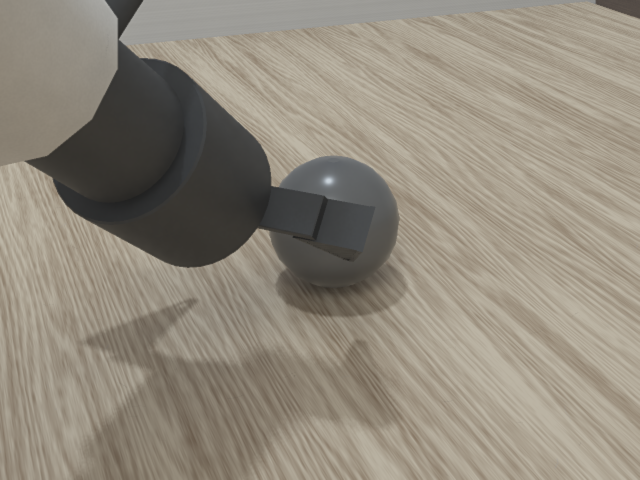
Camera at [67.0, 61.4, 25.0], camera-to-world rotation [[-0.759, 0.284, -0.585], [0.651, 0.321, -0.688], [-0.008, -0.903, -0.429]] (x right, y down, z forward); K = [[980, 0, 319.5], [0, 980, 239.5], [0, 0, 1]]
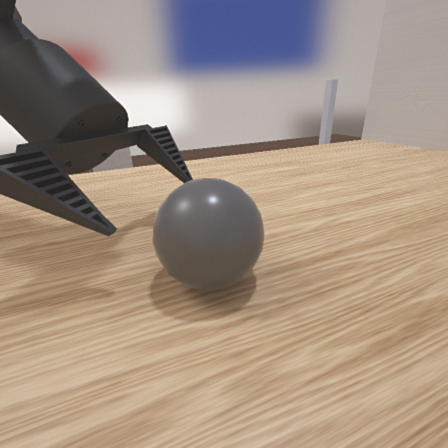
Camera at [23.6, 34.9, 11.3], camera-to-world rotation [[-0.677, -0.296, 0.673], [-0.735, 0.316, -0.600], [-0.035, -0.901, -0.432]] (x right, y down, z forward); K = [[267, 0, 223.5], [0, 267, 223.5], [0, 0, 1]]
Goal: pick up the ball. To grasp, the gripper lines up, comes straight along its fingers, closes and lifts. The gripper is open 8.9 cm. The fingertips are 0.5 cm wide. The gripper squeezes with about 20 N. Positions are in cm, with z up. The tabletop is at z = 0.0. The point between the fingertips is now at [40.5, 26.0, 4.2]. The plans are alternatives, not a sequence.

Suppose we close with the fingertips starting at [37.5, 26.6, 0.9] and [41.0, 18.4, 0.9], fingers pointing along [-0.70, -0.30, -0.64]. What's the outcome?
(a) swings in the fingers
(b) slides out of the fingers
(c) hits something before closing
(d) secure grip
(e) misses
c

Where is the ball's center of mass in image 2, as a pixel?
[209, 233]

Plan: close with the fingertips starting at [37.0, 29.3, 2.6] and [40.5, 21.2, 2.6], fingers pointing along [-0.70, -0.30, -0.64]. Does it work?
No
